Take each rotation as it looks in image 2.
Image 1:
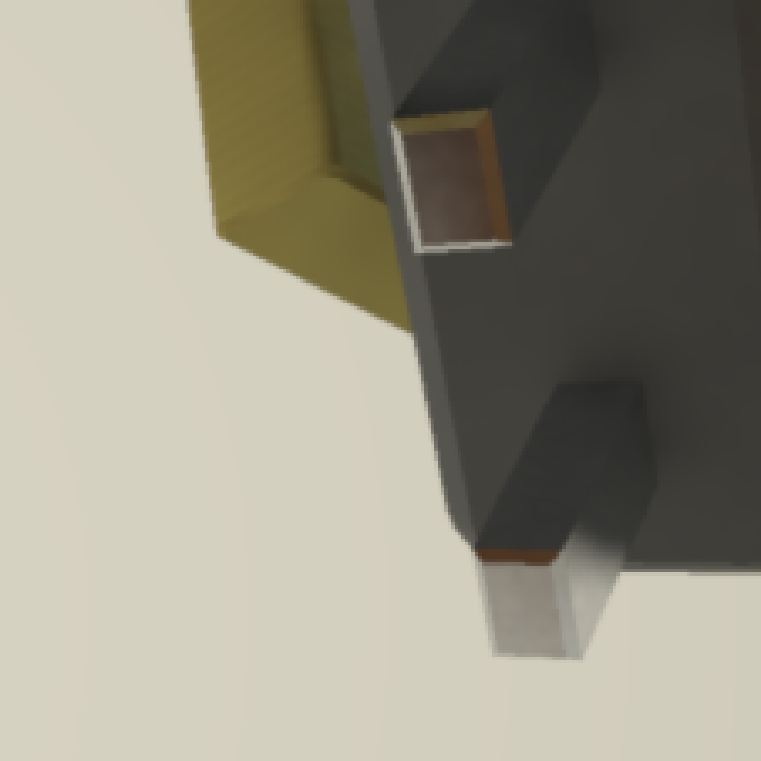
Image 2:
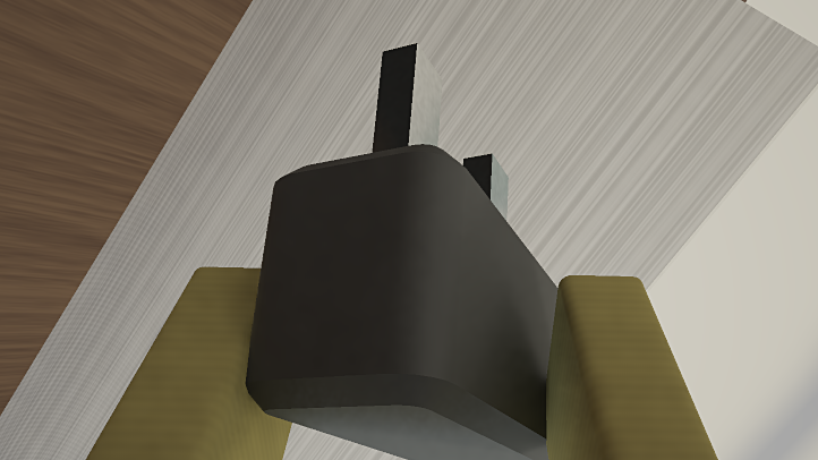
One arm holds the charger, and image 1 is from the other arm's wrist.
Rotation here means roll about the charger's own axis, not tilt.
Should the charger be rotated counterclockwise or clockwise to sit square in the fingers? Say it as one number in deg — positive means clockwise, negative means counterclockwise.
25
